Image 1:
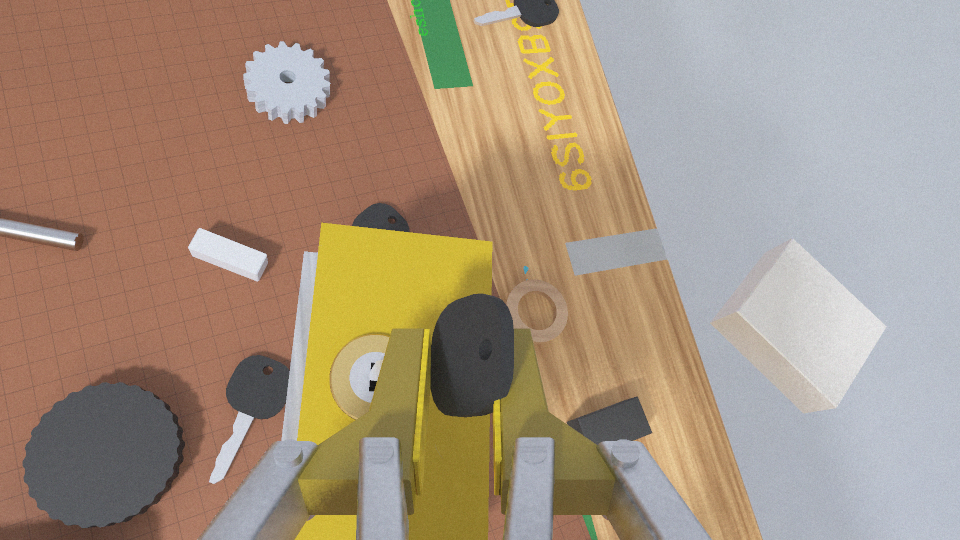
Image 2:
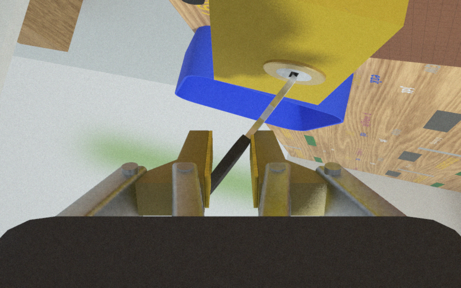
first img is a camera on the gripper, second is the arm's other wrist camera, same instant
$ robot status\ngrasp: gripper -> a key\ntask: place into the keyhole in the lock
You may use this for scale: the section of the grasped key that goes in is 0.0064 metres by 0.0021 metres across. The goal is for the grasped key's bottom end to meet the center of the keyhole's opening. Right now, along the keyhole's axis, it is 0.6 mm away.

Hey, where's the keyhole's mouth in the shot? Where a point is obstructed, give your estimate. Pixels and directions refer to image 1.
(375, 377)
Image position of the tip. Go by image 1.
(373, 376)
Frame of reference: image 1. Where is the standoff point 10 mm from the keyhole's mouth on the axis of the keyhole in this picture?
(379, 369)
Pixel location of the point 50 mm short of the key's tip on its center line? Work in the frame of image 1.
(506, 347)
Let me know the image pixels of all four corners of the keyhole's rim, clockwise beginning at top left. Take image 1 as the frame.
(371, 362), (382, 363), (380, 392), (368, 391)
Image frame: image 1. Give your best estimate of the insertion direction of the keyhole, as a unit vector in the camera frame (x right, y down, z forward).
[-0.24, 0.32, 0.92]
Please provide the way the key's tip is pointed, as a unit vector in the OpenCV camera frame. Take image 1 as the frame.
[-0.61, 0.24, 0.76]
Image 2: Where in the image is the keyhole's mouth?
(293, 74)
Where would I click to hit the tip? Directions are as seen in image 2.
(294, 76)
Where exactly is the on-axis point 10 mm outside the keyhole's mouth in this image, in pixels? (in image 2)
(287, 102)
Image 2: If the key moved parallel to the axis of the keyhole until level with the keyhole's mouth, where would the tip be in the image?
(295, 75)
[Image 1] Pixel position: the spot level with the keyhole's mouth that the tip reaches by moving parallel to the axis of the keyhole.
(373, 376)
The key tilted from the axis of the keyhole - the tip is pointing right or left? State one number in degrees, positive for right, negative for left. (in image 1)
-24
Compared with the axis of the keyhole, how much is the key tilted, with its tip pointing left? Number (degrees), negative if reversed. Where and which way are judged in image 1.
24
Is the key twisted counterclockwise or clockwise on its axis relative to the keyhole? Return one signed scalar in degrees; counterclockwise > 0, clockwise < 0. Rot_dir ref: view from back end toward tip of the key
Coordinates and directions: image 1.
1
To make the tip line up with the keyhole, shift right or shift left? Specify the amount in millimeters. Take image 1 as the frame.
right, 1 mm
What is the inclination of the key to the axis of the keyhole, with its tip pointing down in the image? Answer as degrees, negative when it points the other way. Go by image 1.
-2
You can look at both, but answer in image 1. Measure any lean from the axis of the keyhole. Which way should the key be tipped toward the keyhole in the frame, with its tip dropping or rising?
dropping
